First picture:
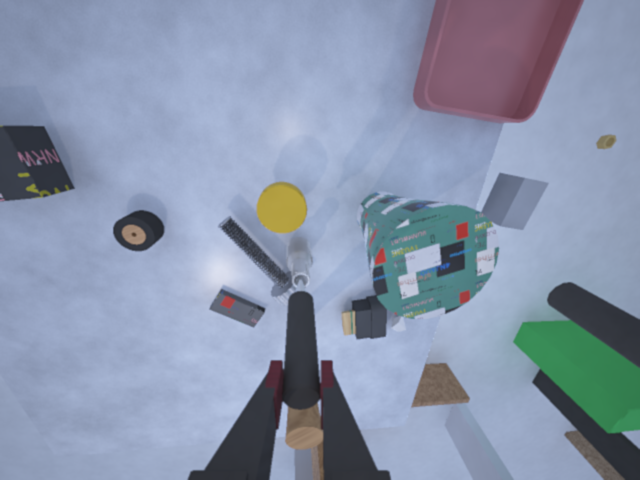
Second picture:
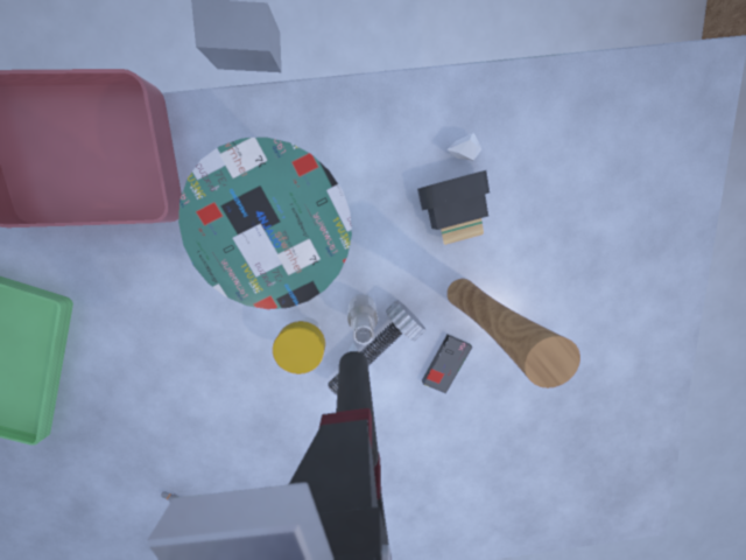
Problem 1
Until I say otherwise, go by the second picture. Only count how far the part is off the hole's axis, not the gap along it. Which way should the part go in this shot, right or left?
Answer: It should go right.
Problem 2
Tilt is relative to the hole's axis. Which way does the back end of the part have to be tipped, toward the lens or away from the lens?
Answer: Toward the lens
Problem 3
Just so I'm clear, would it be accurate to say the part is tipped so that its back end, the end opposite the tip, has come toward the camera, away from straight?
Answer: No
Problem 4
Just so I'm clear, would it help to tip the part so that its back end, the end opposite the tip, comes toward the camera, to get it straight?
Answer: Yes
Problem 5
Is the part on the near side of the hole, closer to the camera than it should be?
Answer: No
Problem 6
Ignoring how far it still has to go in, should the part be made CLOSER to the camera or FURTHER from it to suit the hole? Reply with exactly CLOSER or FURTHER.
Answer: CLOSER
